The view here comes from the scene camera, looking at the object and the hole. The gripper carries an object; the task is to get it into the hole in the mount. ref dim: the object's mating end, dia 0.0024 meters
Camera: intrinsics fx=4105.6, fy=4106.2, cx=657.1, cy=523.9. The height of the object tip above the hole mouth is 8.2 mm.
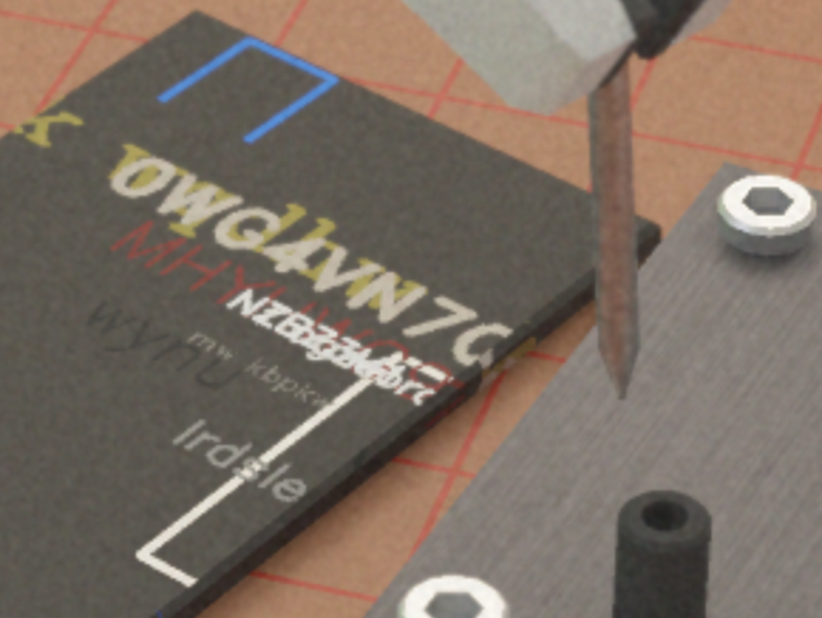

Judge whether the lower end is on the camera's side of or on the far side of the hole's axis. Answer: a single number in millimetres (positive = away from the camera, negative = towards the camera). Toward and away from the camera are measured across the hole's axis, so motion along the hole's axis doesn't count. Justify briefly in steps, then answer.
Lower end at x=621, y=398, hole at x=664, y=516
Gap along the axis ≈ 8.2 mm
Pushed straight in, it lands at x=616, y=505
Its miss has a component of 7.5 px away from the camera
Scale that way ≈ 10.94 px/mm
Offset = 7.5 / 10.94 = 0.7 mm
Answer: 0.7

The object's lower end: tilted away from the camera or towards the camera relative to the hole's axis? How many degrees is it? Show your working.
Lower end at x=621, y=398
20 mm back along its center line: x=608, y=100
If it were straight, that would be at x=635, y=114
The difference has a component of 14.2 px away from the camera
At about 10.44 px/mm, that's 14.2 / 10.44 = 1.4 mm
Its tail end leans asin(1.4 / 20) = 4° that way, so its lower end points towards the camera
Answer: Towards, 4°

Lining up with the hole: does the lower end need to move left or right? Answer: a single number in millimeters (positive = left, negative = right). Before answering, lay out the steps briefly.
Lower end at x=621, y=398, hole at x=664, y=516
Gap along the axis ≈ 8.2 mm
Pushed straight in, it lands at x=616, y=505
Its miss has a component of 49.3 px left
Scale that way ≈ 16.87 px/mm
Offset = 49.3 / 16.87 = 2.9 mm
Answer: -2.9

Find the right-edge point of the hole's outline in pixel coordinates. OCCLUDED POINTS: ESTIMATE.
x=688, y=517

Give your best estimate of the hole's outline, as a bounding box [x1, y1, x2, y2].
[641, 500, 688, 531]

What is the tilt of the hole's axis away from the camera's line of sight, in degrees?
50°

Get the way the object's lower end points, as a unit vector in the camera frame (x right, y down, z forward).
[0.03, 0.80, 0.60]

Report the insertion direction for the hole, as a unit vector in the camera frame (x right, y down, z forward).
[-0.04, 0.76, 0.65]
